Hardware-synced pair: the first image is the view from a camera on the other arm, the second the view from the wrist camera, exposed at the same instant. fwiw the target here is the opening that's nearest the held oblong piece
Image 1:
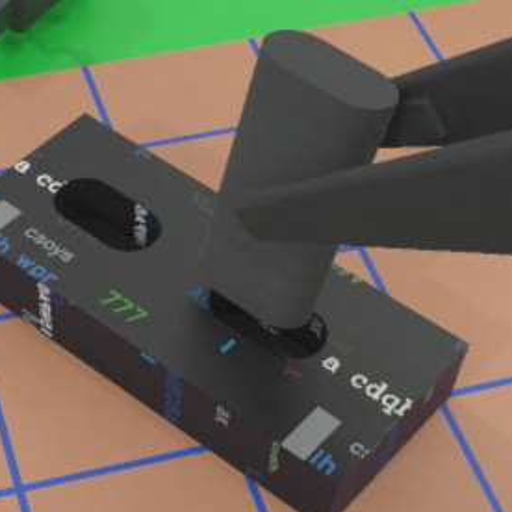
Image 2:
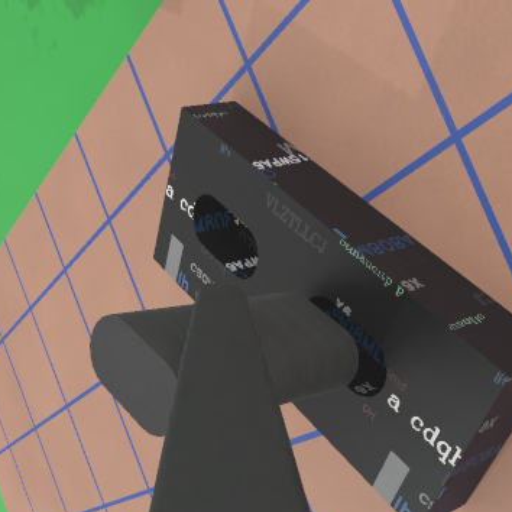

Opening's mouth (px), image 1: [267, 316]
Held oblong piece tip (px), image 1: [254, 288]
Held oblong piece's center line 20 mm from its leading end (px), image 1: [289, 186]
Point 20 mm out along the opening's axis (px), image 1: [281, 226]
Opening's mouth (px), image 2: [341, 345]
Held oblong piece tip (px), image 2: [311, 340]
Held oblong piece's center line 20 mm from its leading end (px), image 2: [231, 355]
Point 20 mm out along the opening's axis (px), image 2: [252, 377]
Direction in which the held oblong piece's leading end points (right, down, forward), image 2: [0.72, -0.14, 0.68]
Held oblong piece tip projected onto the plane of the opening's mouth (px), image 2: [329, 334]
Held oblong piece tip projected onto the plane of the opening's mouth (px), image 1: [251, 305]
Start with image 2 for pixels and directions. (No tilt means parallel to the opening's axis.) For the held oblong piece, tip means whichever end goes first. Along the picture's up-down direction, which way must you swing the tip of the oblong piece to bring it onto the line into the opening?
Upward
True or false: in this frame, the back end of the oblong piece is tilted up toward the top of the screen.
True
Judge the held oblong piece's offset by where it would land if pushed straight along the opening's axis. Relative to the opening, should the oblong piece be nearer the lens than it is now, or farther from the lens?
Nearer
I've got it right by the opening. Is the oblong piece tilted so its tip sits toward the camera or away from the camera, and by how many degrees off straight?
Tip away from the camera, 11°
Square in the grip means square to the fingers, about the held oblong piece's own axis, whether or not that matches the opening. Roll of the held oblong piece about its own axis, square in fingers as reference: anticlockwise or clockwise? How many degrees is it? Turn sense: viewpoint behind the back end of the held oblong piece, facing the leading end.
8° clockwise
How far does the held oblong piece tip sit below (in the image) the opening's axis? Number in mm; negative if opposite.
-2.6
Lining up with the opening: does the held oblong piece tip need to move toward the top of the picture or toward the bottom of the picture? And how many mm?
2.6 mm down
